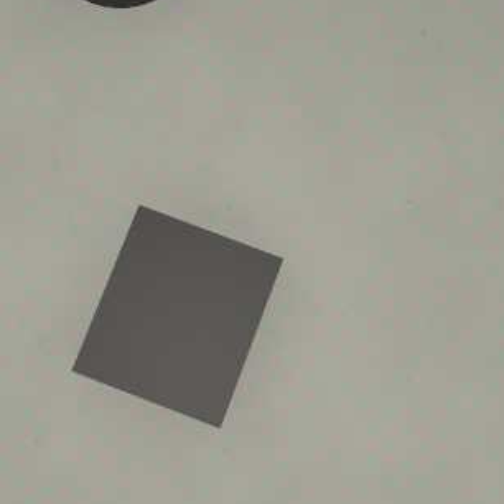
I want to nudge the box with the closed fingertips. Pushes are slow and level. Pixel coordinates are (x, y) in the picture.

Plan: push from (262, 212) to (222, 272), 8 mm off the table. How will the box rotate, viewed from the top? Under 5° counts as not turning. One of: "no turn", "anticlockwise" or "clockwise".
no turn
